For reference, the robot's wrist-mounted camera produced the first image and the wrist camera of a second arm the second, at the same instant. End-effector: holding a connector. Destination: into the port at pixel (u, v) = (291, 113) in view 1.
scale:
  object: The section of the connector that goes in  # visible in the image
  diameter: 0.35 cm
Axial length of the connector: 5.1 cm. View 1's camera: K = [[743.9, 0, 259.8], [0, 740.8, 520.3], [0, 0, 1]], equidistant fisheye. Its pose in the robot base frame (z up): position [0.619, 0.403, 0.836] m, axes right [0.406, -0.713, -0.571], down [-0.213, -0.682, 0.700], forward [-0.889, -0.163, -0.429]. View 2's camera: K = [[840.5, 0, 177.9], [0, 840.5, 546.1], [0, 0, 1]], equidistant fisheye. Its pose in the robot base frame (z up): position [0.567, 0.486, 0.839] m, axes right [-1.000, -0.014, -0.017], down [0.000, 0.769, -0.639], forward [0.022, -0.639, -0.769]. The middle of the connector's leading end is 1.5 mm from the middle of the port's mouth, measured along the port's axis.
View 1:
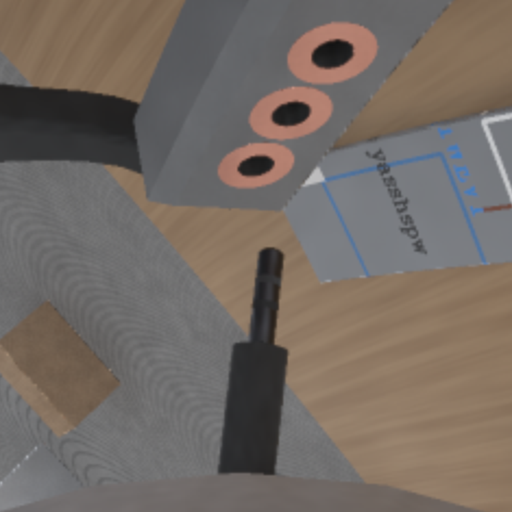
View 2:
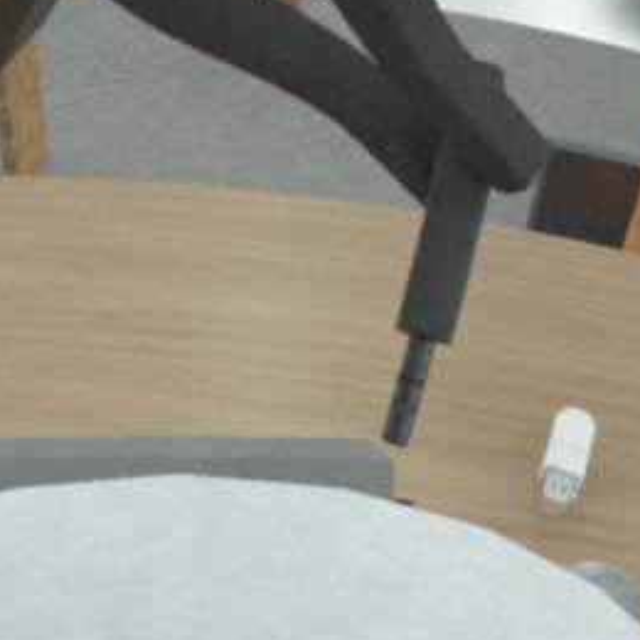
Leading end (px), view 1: [271, 250]
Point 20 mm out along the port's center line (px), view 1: [336, 274]
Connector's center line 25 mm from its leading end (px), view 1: [251, 430]
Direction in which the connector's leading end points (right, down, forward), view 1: [0.11, -0.99, 0.00]
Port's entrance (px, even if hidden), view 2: [187, 445]
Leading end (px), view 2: [393, 444]
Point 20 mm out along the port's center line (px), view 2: [186, 273]
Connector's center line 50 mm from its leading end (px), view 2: [485, 77]
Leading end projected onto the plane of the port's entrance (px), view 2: [393, 456]
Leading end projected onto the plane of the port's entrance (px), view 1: [269, 241]

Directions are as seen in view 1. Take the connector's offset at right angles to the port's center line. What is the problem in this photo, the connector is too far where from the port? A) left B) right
A

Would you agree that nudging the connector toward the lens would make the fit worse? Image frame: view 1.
No

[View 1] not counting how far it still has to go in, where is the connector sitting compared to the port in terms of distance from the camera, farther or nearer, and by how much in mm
farther, 26 mm

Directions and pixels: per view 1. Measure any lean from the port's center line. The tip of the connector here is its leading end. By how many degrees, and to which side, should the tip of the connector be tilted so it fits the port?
18.6° to the left

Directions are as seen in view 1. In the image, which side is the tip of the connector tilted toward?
Right

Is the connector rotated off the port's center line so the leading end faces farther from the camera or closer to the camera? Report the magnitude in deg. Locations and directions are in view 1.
Closer, 5.8°

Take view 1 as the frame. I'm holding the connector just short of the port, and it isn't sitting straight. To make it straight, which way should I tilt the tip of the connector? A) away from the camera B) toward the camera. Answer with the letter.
A

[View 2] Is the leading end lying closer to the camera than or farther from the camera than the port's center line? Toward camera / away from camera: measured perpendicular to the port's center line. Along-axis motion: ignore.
Farther

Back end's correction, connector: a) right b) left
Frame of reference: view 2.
b

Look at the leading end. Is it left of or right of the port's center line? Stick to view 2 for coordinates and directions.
Right

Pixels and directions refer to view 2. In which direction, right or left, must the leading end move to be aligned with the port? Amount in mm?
Left, 24 mm

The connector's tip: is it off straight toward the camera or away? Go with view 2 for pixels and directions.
Away, by 10.8°.

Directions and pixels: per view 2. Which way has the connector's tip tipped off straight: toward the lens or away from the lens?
Away from the lens, by 10.8°.
